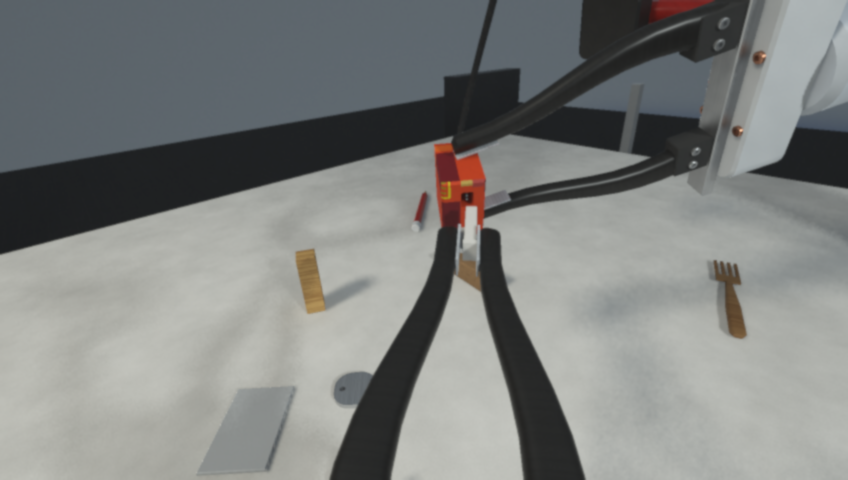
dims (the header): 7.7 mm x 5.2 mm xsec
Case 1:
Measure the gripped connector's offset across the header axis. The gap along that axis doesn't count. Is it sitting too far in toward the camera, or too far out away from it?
Too far out away from it
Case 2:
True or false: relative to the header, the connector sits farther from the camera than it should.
True
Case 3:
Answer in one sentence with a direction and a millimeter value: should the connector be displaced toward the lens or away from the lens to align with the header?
It should be displaced 2 mm toward the lens.
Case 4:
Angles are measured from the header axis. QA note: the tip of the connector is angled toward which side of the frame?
Right
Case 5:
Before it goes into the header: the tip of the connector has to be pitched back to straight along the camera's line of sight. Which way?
Toward the lens
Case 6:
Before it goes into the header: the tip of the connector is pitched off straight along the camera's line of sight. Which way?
Away from the lens
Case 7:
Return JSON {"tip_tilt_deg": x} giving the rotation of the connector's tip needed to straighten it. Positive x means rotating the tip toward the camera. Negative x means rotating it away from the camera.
{"tip_tilt_deg": 6}
